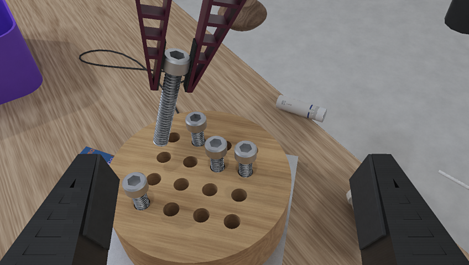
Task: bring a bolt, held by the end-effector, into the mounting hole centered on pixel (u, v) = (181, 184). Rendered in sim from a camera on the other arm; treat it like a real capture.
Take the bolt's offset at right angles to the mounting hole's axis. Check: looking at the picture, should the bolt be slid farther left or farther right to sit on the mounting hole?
Farther right
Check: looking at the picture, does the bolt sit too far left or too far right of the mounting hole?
Too far left
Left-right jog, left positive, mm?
-7.6 mm
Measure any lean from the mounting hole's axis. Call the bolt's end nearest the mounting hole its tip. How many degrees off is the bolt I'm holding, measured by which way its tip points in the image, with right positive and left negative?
-17°
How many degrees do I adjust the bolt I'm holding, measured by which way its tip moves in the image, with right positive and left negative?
17°
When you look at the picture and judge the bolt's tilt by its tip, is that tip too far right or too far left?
The tip is too far left.
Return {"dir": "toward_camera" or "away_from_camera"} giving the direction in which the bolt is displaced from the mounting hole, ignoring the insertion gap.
{"dir": "away_from_camera"}
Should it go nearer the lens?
Yes
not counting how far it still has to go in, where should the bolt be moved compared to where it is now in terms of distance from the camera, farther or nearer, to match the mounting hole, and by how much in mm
nearer, 11.4 mm
